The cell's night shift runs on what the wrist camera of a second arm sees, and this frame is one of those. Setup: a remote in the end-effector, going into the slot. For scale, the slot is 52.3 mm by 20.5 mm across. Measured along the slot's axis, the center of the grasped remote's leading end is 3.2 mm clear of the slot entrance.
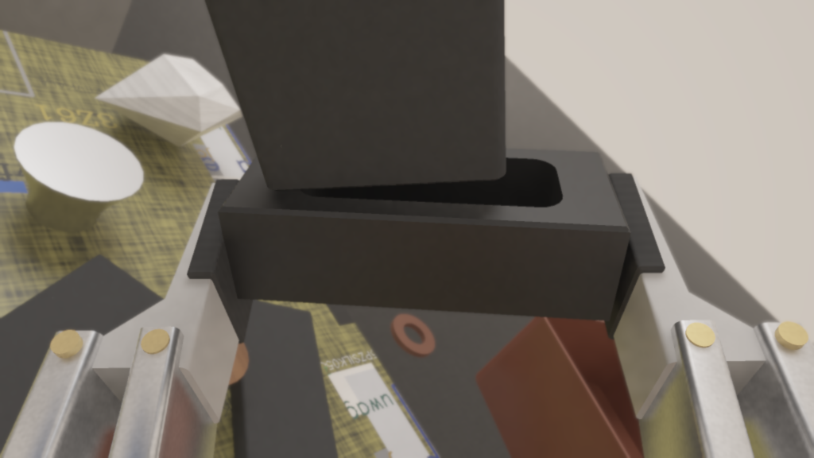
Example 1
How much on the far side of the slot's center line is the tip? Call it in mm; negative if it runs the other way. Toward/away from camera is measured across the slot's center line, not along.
-2
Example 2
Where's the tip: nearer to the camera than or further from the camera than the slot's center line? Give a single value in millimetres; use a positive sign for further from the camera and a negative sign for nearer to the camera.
-2
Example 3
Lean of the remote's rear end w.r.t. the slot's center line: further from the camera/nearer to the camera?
Nearer
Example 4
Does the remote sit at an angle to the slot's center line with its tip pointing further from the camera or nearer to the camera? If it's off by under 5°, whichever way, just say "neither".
Further
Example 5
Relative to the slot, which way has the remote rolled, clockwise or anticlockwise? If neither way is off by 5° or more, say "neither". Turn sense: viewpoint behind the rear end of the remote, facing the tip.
neither
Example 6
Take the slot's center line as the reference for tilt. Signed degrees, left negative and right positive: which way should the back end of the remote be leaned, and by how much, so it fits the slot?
+6°
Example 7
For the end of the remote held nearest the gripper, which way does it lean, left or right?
left
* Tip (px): (387, 166)
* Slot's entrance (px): (430, 176)
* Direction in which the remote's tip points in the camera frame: [0.11, 0.75, 0.66]
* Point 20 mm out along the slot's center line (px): (433, 82)
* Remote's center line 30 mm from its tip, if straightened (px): (383, 12)
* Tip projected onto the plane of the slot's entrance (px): (387, 180)
